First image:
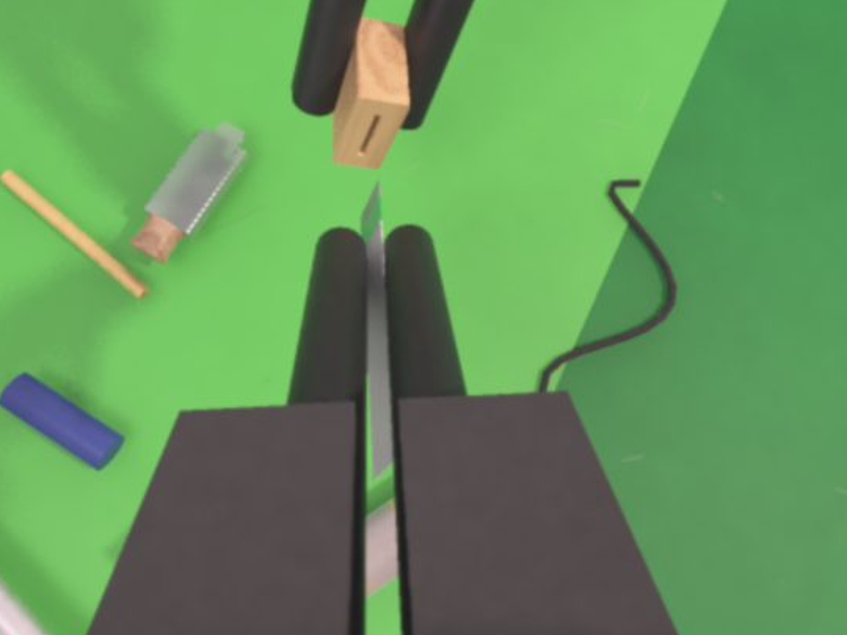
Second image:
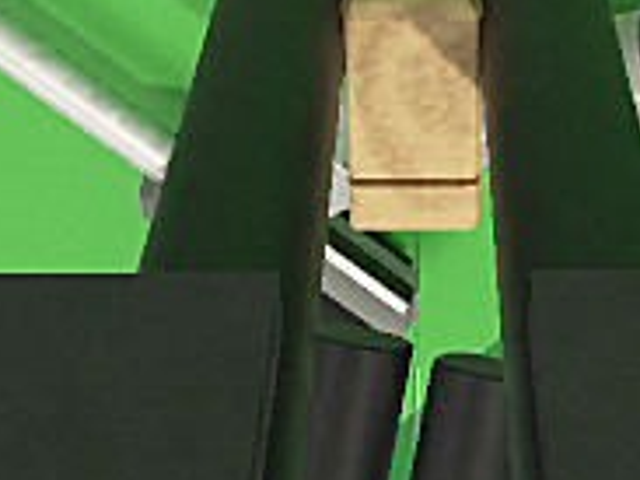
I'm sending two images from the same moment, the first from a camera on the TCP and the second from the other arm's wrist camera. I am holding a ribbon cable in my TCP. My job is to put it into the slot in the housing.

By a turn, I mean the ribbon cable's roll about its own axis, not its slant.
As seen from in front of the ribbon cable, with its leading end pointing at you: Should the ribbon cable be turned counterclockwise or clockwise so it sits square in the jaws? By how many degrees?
clockwise, 17.8 deg
